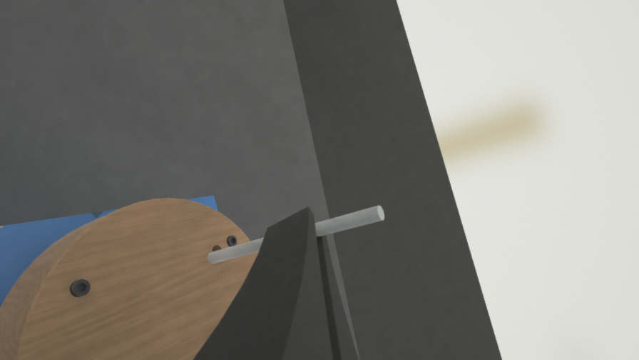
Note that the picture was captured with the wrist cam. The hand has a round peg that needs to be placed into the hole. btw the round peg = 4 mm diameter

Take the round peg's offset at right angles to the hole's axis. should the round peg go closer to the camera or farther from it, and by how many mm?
farther from the camera, 3.0 mm
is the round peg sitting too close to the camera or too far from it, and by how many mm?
too close to the camera, 3.0 mm
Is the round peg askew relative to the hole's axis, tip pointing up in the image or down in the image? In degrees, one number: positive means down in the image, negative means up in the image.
0
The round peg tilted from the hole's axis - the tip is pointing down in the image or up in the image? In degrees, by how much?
0°
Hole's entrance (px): (217, 251)
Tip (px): (212, 257)
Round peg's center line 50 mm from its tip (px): (332, 225)
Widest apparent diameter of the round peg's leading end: 12 px
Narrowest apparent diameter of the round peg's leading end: 9 px
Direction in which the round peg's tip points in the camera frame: [-0.82, 0.29, 0.49]
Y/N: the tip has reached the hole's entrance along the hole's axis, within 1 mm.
Yes
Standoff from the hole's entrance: 0.2 mm
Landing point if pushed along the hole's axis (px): (211, 257)
